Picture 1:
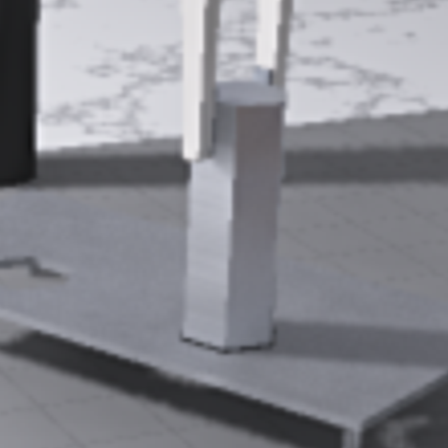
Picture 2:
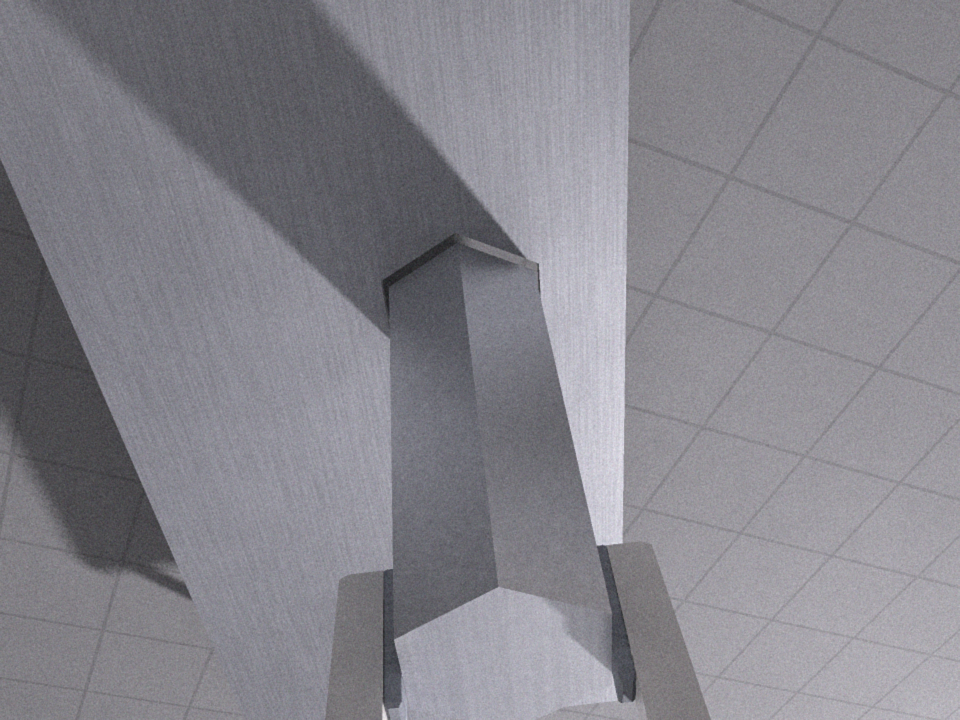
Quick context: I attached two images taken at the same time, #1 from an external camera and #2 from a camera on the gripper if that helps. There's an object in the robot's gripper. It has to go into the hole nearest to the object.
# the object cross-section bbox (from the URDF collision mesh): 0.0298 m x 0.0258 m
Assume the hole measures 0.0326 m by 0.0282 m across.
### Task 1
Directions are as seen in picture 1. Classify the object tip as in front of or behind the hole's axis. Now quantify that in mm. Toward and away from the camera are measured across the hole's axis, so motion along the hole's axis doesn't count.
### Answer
in front, 0.2 mm
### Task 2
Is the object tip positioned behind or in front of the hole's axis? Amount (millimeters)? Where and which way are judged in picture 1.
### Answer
in front, 0.2 mm
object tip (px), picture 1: (228, 331)
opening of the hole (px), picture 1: (228, 334)
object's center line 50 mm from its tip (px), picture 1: (236, 172)
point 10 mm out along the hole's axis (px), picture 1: (230, 303)
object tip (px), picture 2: (465, 312)
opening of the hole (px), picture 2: (464, 309)
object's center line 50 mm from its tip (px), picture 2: (489, 517)
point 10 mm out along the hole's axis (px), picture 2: (467, 342)
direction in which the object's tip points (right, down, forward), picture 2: [-0.08, -0.63, 0.78]
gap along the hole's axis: 1.1 mm
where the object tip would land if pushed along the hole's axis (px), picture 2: (465, 309)
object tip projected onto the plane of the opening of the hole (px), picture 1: (228, 334)
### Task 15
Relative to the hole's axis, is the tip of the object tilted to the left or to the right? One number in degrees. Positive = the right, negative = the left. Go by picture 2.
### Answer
0
